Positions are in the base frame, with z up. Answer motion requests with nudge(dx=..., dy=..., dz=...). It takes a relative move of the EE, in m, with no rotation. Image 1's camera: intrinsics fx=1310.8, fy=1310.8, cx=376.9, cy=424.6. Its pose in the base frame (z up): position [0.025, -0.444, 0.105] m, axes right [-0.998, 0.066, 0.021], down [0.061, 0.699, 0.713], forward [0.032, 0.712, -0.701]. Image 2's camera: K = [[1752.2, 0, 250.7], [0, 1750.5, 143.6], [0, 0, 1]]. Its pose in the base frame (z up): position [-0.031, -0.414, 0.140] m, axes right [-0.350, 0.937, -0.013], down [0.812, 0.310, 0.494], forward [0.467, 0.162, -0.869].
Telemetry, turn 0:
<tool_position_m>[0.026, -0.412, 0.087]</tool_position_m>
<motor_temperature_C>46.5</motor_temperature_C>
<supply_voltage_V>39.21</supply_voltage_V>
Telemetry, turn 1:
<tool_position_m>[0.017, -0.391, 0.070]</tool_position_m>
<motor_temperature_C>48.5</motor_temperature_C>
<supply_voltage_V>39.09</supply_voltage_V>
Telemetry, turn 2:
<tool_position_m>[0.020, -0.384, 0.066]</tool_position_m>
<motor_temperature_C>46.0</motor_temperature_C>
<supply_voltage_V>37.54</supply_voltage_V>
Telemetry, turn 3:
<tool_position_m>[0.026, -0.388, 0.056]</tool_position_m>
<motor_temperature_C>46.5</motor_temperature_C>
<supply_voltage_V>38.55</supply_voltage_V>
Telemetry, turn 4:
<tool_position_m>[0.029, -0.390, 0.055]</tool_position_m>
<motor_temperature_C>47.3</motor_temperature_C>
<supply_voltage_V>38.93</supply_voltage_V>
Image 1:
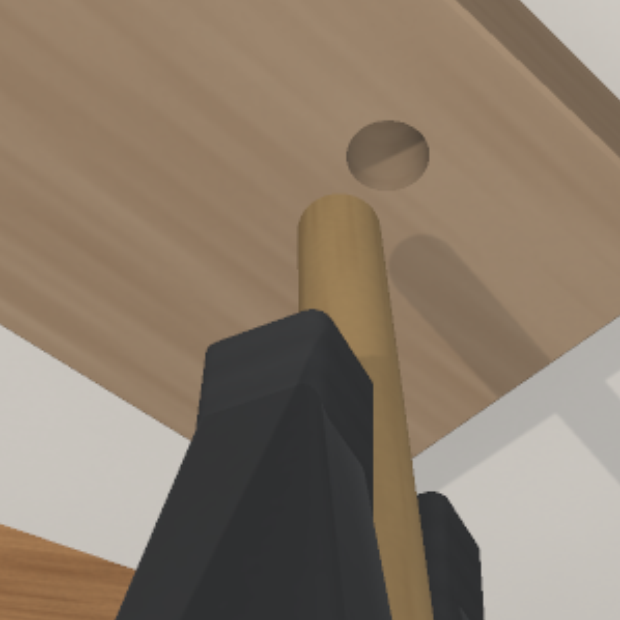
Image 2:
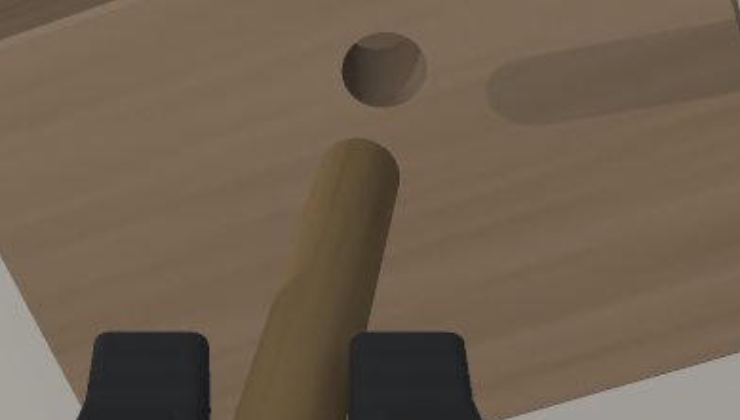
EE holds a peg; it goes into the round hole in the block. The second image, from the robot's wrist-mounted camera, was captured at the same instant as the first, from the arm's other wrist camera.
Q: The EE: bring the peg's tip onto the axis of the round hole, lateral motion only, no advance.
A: nudge(dx=-0.004, dy=0.001, dz=0.000)

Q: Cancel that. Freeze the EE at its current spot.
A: nudge(dx=0.000, dy=0.000, dz=0.000)

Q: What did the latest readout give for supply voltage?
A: 38.93 V
